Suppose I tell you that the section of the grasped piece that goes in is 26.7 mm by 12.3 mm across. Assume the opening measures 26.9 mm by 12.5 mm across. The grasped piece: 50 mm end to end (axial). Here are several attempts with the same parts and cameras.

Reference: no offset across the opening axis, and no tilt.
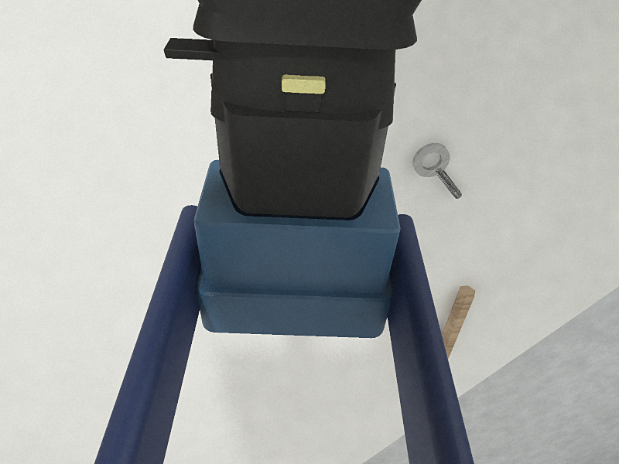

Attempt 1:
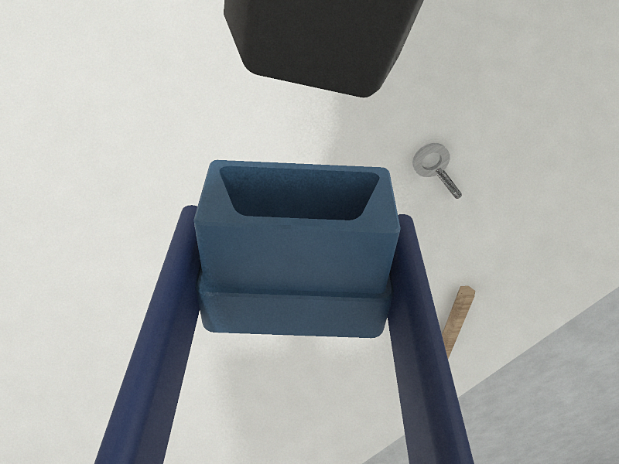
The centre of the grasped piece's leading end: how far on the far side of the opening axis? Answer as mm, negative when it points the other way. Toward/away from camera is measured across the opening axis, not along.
7
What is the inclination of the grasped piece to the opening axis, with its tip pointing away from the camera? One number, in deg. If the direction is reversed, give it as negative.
12
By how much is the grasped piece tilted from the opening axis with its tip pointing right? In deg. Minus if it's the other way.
-11
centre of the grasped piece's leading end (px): (311, 60)
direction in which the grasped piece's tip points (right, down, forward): [-0.23, 0.55, 0.80]

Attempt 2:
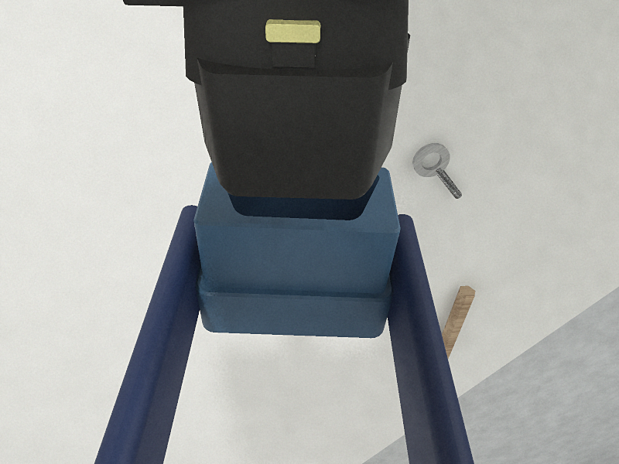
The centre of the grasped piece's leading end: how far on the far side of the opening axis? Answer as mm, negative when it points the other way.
-7
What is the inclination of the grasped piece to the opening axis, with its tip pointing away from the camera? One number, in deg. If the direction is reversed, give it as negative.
1
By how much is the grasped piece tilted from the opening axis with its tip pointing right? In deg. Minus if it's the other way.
2
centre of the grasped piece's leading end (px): (296, 169)
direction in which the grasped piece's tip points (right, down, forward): [-0.01, 0.71, 0.71]

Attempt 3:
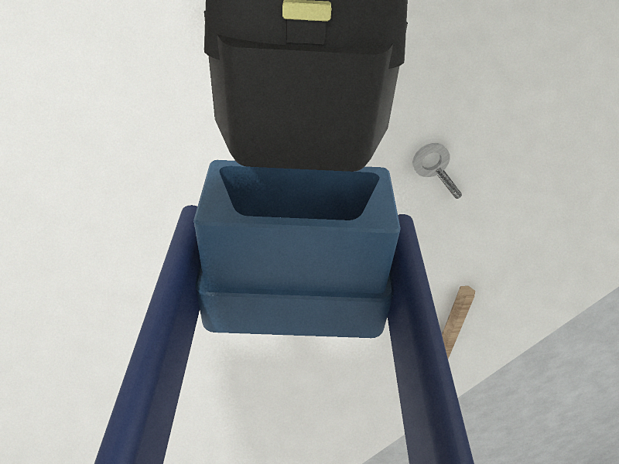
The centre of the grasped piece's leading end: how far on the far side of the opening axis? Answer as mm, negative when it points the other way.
0
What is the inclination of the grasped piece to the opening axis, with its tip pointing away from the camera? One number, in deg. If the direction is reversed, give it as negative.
0
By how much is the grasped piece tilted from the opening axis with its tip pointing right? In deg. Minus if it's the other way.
0
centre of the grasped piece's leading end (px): (300, 145)
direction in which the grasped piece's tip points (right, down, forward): [-0.05, 0.73, 0.69]

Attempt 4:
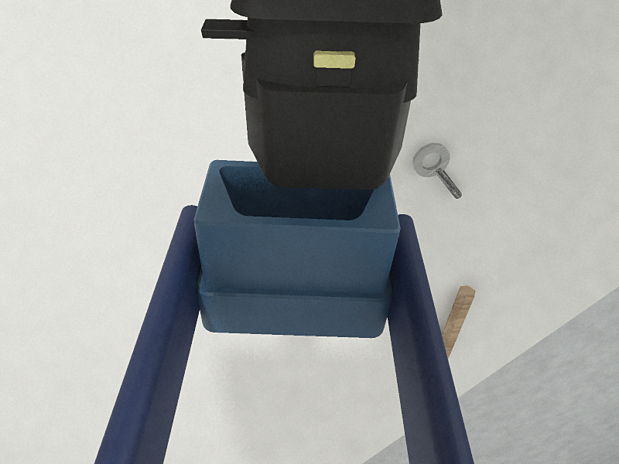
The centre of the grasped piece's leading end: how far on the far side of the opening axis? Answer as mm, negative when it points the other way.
6
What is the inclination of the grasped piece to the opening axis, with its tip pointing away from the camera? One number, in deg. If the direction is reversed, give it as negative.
1
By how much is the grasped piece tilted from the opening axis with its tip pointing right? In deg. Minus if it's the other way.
1
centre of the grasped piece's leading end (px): (325, 166)
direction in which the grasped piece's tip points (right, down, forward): [-0.03, 0.71, 0.70]

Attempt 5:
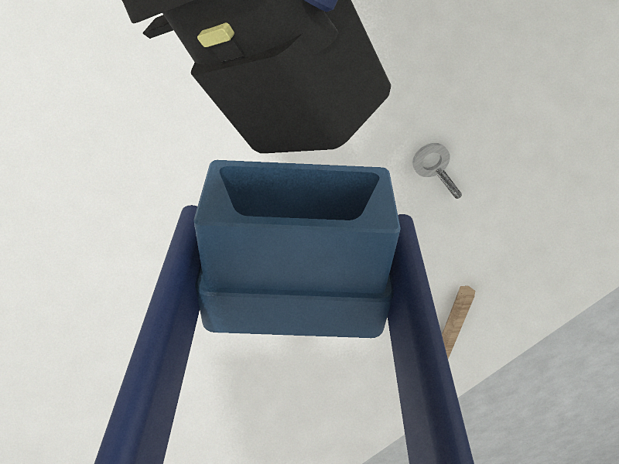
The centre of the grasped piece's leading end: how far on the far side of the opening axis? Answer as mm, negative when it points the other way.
8
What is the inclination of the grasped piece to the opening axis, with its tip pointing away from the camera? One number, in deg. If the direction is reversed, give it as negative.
6
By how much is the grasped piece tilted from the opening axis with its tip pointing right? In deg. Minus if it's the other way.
32
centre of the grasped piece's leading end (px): (310, 124)
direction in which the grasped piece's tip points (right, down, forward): [0.48, 0.57, 0.66]
